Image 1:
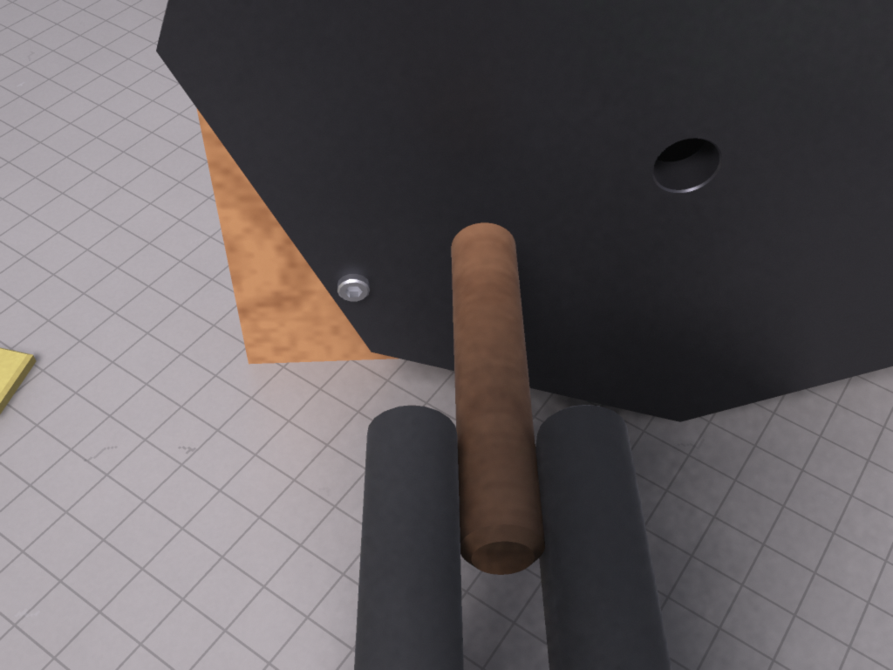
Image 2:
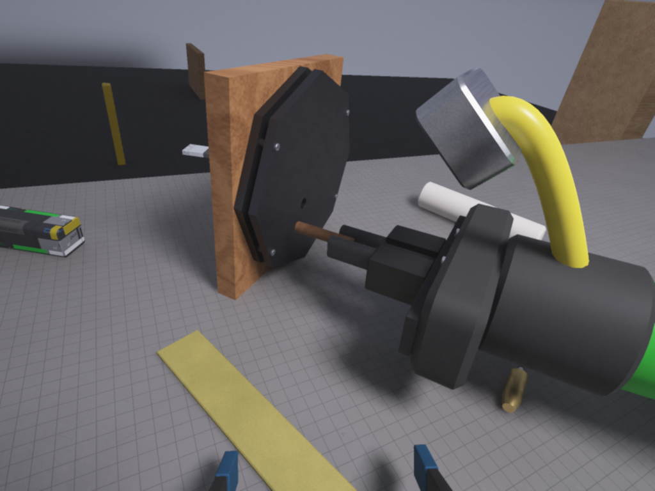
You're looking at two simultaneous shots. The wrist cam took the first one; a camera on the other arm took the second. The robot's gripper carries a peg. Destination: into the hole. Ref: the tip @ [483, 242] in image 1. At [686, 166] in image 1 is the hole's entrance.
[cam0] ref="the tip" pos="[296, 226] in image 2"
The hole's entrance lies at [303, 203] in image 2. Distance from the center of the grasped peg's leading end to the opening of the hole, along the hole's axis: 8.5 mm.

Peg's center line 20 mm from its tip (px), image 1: [491, 369]
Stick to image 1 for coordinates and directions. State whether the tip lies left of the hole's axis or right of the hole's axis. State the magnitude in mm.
25.4 mm left
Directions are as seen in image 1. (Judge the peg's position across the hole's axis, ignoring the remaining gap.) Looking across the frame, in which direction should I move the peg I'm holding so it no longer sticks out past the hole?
To the right.
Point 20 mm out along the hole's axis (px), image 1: [729, 285]
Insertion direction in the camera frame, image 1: [-0.07, -0.76, 0.65]
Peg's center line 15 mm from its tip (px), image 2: [315, 232]
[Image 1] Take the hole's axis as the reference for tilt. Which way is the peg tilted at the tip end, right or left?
Right
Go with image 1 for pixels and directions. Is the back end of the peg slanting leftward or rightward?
It slants leftward.
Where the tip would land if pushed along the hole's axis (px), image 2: [285, 222]
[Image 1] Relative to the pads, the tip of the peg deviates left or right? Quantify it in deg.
0°
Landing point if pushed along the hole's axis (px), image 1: [476, 194]
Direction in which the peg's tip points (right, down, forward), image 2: [-0.88, -0.29, 0.38]
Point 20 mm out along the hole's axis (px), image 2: [328, 211]
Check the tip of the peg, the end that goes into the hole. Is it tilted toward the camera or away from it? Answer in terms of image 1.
Away from it
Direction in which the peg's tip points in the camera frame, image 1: [-0.01, -0.72, 0.70]
